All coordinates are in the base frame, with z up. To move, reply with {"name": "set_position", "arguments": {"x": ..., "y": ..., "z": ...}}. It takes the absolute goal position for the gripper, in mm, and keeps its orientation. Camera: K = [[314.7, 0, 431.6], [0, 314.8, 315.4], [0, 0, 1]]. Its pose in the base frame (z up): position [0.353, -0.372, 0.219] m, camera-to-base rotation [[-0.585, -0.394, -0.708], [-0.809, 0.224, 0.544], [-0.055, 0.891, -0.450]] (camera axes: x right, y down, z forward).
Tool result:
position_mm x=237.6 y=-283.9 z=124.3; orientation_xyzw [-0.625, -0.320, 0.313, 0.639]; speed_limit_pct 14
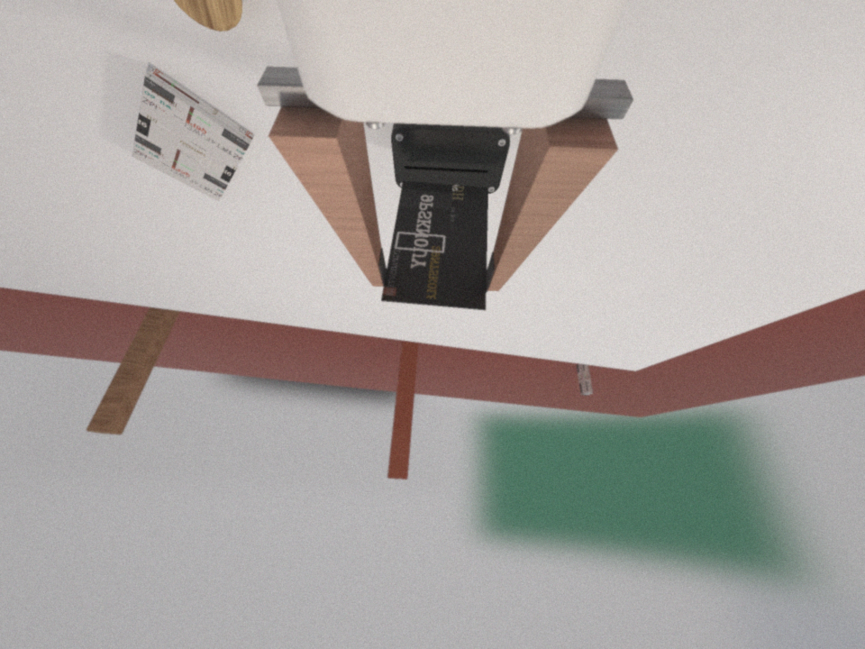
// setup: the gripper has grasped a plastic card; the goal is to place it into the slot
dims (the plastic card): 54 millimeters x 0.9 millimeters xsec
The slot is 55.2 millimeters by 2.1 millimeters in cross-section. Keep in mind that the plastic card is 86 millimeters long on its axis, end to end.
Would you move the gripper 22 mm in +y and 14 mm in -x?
{"name": "set_position", "arguments": {"x": 223.6, "y": -261.9, "z": 124.3}}
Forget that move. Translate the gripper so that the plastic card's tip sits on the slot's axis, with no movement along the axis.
{"name": "set_position", "arguments": {"x": 235.2, "y": -281.9, "z": 124.3}}
